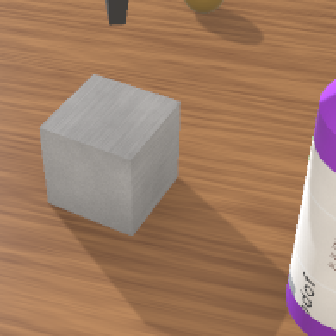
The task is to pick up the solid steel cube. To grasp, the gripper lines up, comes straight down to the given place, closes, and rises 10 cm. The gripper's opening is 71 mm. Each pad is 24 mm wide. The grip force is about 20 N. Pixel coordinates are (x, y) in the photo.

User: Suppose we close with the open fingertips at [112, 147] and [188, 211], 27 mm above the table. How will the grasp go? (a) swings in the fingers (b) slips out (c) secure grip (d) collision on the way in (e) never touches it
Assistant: d
